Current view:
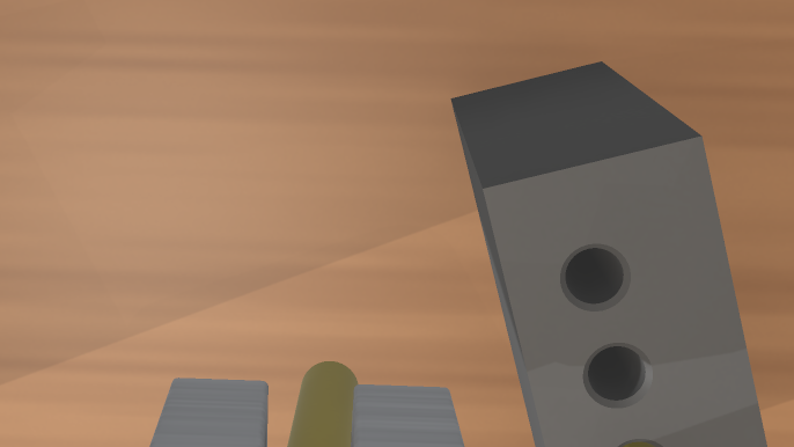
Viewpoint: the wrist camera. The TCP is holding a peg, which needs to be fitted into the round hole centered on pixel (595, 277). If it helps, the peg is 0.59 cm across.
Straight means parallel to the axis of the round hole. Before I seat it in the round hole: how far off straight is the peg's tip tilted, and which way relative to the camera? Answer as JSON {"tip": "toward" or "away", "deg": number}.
{"tip": "away", "deg": 5.4}
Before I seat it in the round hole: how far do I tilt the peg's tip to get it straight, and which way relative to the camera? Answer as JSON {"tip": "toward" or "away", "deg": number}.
{"tip": "toward", "deg": 5.4}
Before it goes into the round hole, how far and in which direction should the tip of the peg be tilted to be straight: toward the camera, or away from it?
5.4° toward the camera
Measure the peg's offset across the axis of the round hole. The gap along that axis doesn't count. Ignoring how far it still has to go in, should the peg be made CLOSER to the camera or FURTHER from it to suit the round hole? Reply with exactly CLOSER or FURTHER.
CLOSER
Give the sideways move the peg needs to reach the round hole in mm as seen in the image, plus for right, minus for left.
+29 mm
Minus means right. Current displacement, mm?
29 mm
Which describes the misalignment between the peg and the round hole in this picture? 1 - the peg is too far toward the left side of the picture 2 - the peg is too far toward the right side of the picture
1
